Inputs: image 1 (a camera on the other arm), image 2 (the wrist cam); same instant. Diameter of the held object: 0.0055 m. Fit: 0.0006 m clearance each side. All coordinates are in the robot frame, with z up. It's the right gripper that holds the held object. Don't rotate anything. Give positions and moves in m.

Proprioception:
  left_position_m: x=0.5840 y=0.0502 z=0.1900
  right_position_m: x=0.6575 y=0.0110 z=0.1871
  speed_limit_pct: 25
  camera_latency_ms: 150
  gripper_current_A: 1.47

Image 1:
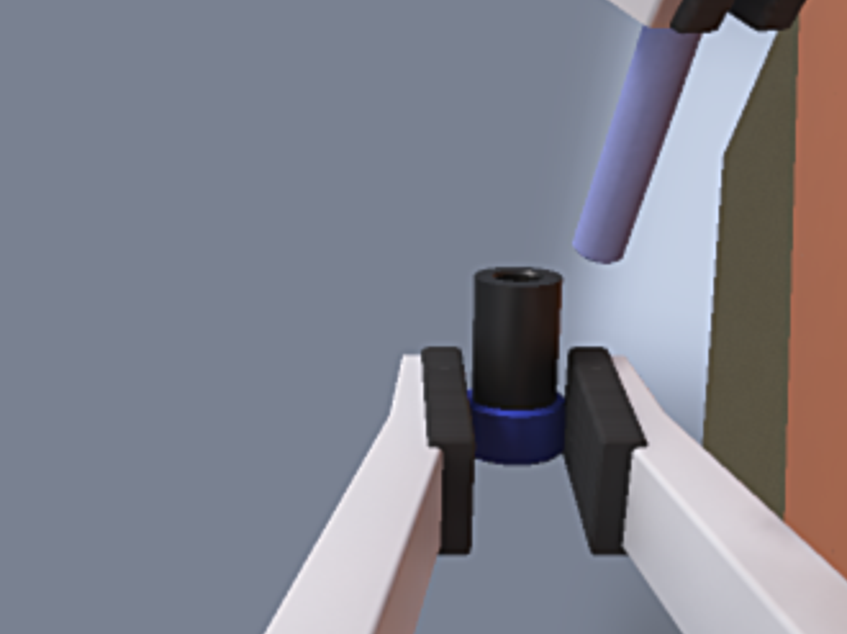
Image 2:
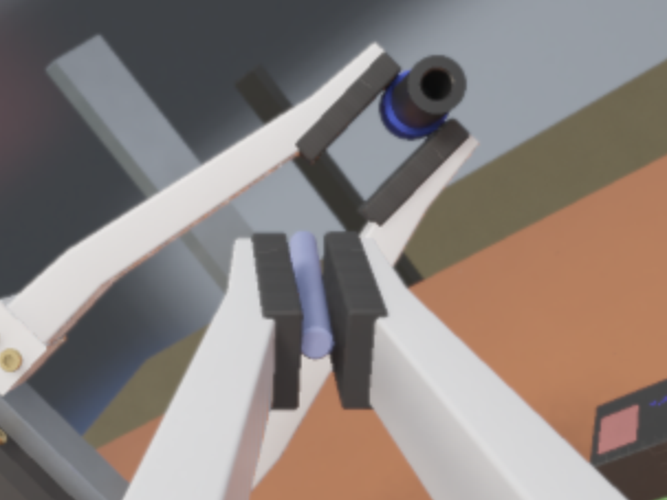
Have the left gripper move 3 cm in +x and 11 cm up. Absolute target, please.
x=0.6140 y=0.0502 z=0.3000
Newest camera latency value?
150 ms
